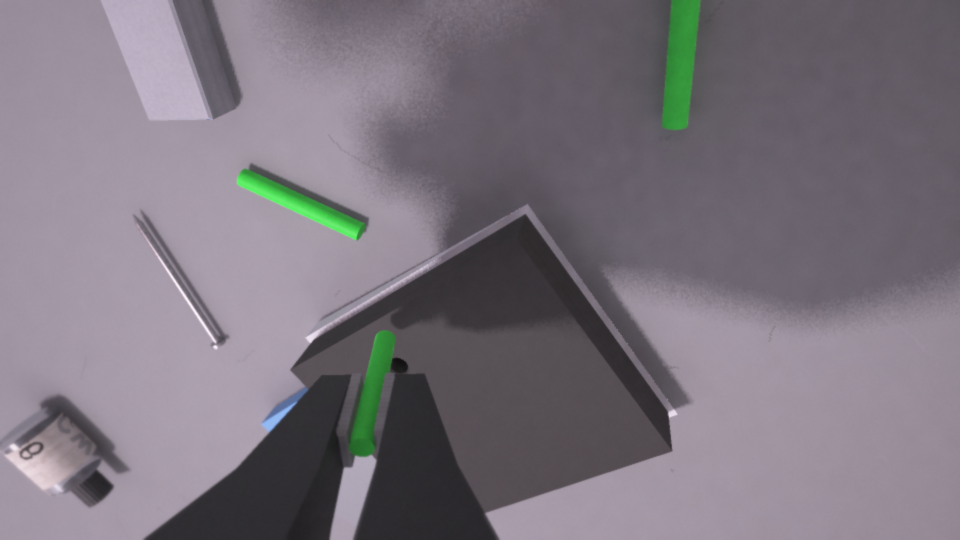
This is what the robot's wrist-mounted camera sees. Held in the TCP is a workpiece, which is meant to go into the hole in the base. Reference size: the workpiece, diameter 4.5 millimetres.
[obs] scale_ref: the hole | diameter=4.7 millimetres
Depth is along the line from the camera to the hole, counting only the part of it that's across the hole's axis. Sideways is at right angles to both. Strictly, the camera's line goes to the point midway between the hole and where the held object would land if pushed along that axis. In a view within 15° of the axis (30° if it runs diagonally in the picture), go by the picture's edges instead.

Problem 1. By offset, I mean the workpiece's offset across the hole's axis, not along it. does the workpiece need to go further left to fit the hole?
no
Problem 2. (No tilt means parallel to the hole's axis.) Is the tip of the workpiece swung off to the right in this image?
No.
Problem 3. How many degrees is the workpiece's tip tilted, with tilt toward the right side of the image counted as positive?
-11.1°
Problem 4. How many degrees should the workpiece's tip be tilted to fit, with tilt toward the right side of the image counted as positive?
11.1°
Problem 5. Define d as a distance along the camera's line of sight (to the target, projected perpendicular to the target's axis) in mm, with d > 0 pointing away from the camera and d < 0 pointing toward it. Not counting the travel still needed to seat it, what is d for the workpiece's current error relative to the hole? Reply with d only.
-10
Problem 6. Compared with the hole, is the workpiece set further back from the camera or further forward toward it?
Further forward
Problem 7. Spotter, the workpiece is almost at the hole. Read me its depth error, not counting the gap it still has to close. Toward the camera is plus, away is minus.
+10 mm
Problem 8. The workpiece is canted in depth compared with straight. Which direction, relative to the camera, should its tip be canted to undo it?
Toward the camera
